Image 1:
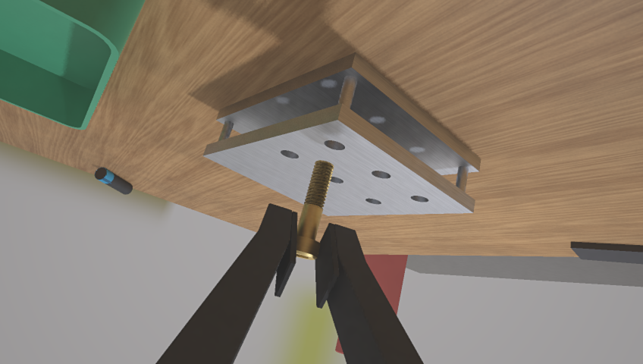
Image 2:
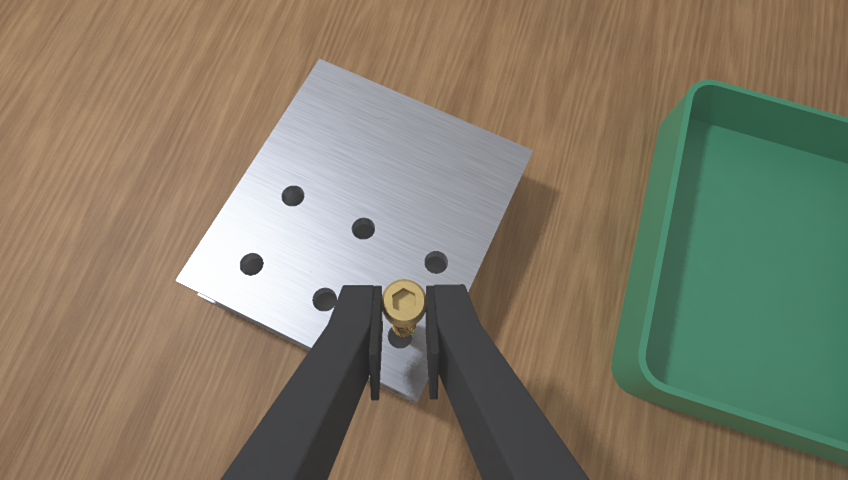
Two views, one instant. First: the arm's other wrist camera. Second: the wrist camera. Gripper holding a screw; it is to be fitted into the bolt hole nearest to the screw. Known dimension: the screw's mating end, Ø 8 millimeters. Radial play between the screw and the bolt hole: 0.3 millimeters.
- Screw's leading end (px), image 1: (324, 164)
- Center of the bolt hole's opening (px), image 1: (334, 145)
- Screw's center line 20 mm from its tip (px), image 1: (312, 211)
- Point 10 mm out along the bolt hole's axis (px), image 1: (328, 168)
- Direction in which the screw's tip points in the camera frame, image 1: [0.24, -0.92, 0.31]
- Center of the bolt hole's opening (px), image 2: (400, 336)
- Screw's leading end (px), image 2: (404, 325)
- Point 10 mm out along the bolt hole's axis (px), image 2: (399, 331)
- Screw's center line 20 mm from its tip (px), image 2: (404, 313)
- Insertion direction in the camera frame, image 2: [-0.03, 0.32, 0.95]
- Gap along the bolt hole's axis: 8.0 mm
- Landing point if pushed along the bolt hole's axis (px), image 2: (404, 329)
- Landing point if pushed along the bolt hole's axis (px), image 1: (329, 145)

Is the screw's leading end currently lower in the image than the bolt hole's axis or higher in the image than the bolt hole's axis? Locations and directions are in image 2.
Higher
